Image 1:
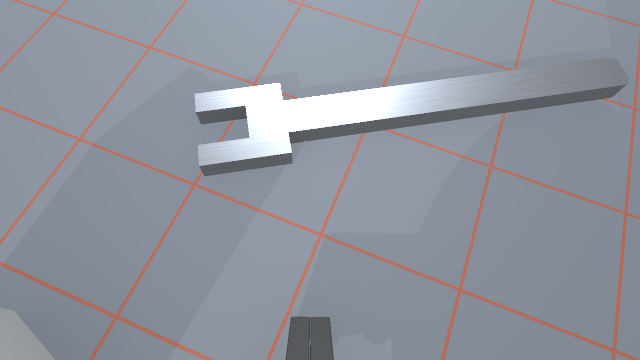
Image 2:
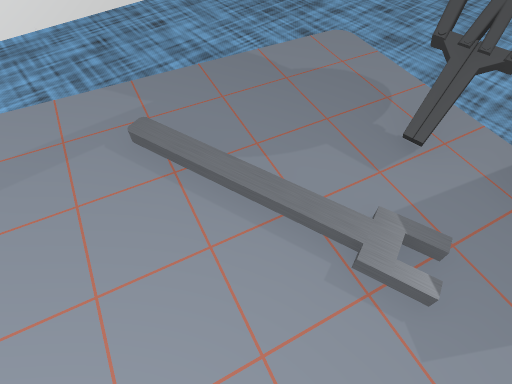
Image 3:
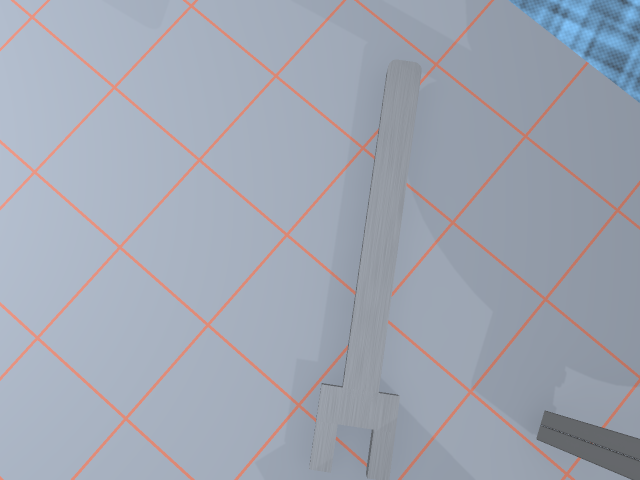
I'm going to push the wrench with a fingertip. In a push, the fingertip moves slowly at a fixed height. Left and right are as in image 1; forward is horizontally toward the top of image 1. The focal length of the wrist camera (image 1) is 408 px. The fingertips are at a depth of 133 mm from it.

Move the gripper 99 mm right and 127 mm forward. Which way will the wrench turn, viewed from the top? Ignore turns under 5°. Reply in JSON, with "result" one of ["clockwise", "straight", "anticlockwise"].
{"result": "anticlockwise"}

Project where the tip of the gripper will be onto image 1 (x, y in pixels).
(525, 38)

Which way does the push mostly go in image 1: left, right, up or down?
up

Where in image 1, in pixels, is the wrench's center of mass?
(399, 106)

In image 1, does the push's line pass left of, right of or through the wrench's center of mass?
Right of it

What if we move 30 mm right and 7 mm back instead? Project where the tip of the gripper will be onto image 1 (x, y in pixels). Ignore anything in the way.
(403, 352)

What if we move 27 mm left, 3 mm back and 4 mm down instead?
(227, 337)

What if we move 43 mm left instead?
(178, 327)
